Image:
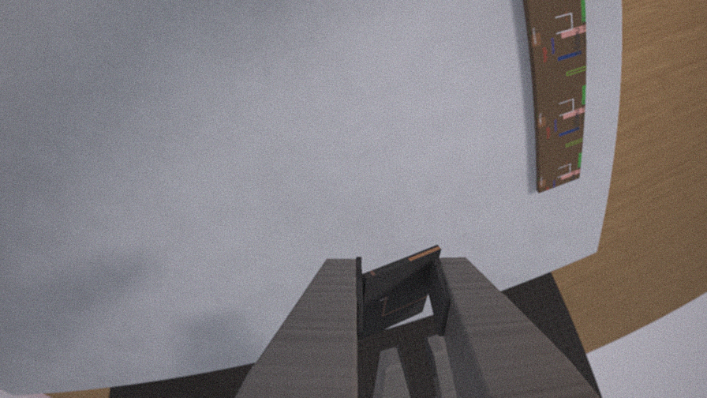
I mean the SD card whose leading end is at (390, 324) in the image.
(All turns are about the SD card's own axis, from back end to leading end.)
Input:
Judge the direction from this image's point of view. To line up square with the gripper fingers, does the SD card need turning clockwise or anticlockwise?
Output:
clockwise
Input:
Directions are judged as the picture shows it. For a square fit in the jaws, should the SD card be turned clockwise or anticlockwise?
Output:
clockwise
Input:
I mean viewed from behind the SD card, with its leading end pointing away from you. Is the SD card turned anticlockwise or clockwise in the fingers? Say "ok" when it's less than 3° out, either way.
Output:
anticlockwise
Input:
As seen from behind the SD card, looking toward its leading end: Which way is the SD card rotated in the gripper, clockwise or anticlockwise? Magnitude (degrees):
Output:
27° anticlockwise
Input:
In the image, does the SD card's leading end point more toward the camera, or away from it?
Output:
away
